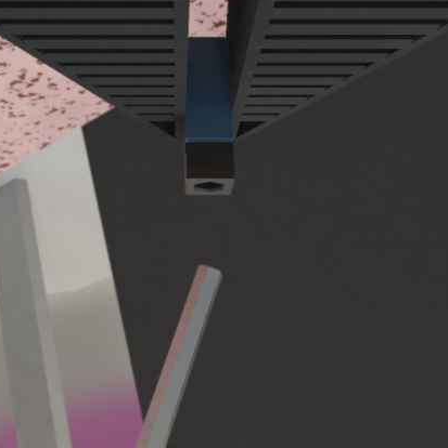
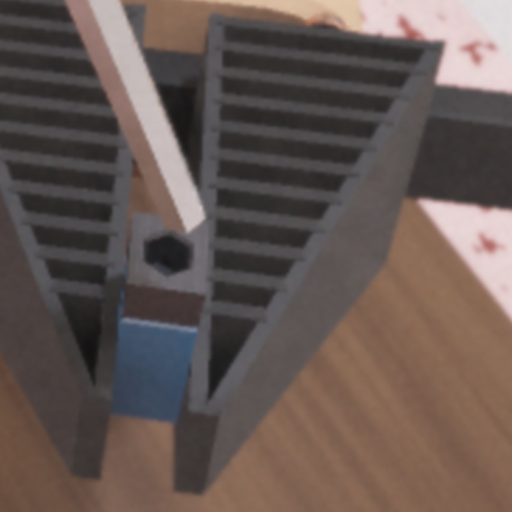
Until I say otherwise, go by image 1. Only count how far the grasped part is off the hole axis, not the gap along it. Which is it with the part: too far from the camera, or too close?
Too far from the camera, 3.9 mm.
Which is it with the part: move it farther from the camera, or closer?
Move it closer to the camera, 3.9 mm.
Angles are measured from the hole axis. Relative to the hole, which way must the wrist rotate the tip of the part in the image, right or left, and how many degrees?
Left, 20 degrees
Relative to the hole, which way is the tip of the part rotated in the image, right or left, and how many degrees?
Right, 20 degrees
